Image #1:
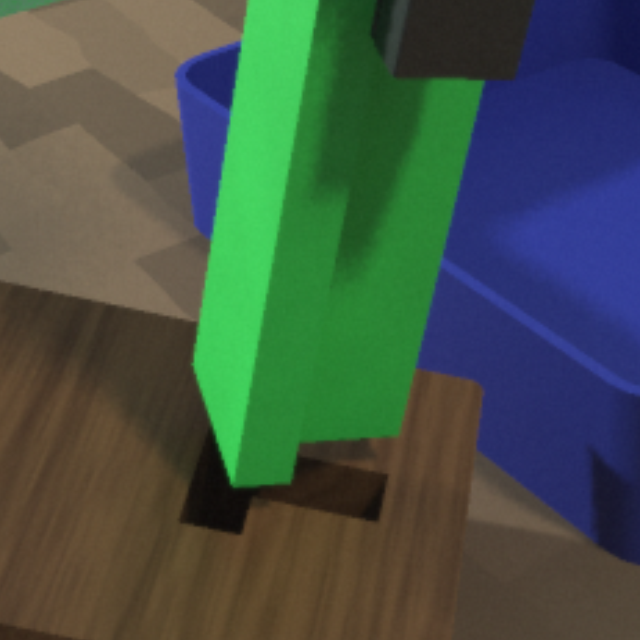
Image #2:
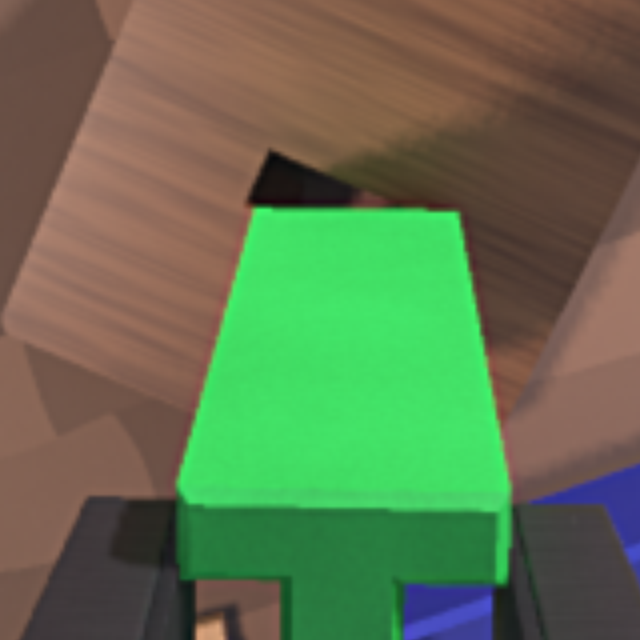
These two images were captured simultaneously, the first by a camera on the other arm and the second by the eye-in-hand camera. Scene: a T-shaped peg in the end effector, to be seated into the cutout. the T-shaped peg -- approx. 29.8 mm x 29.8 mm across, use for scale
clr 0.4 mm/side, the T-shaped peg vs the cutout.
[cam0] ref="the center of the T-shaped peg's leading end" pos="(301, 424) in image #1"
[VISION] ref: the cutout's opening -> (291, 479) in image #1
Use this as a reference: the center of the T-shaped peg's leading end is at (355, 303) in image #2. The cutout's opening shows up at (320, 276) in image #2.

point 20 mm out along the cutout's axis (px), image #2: (316, 319)
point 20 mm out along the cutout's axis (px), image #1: (309, 383)
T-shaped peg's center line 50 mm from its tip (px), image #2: (349, 443)
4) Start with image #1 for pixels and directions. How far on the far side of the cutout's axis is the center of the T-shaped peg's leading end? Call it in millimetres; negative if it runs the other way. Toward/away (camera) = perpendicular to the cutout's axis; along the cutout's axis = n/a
+5.8
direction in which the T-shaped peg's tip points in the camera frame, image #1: [-0.22, 0.80, 0.55]
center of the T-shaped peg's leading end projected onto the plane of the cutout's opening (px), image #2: (355, 288)
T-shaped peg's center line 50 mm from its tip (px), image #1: (352, 165)
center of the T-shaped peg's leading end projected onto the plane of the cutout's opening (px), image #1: (295, 456)
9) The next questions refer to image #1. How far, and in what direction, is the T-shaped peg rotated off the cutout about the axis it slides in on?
24 degrees counterclockwise
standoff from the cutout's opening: 6.9 mm
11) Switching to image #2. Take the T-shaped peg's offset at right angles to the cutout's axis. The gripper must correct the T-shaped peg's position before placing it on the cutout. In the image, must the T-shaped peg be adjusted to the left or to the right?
To the left
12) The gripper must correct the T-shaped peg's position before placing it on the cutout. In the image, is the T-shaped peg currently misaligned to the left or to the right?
To the right
